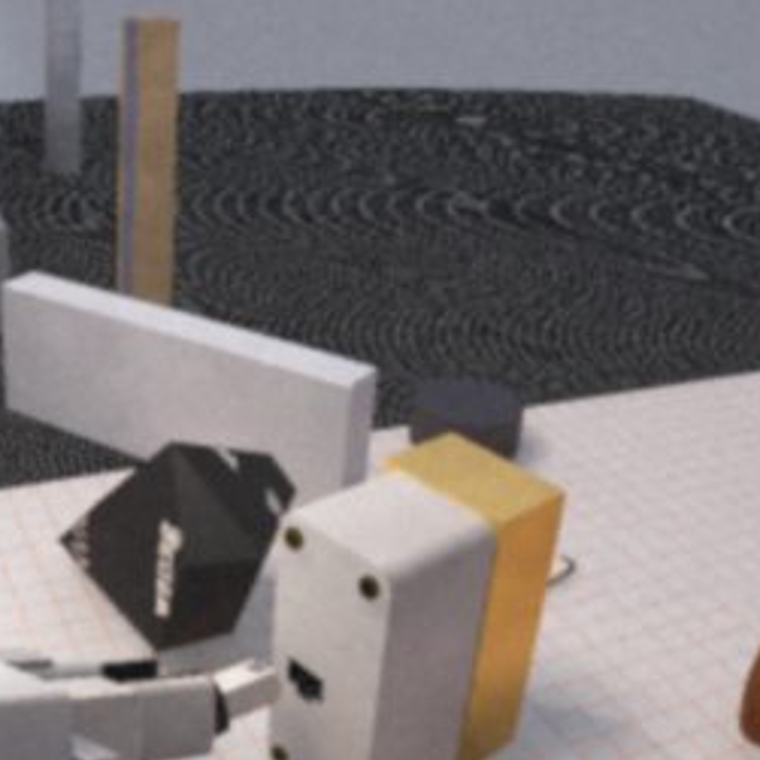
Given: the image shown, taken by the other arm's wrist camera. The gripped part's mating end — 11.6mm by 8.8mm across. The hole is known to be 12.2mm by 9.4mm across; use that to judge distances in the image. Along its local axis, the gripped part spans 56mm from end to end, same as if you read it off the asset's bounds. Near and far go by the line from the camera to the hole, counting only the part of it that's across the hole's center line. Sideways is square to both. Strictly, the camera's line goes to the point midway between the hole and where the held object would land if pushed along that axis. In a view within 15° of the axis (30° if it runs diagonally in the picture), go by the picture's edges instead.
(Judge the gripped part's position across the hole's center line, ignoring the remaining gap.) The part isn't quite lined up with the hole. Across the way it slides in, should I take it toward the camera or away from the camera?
toward

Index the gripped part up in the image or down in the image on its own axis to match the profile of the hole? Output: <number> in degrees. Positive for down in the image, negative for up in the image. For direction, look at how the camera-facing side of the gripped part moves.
22

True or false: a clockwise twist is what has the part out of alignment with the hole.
False

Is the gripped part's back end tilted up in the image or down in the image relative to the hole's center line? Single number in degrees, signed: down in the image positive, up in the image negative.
-3
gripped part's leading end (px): [267, 677]
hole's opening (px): [305, 680]
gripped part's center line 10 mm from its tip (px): [231, 692]
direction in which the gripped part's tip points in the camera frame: [0.83, -0.27, 0.49]
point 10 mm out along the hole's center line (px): [272, 696]
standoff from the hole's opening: 6.9 mm
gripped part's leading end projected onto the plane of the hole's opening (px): [289, 666]
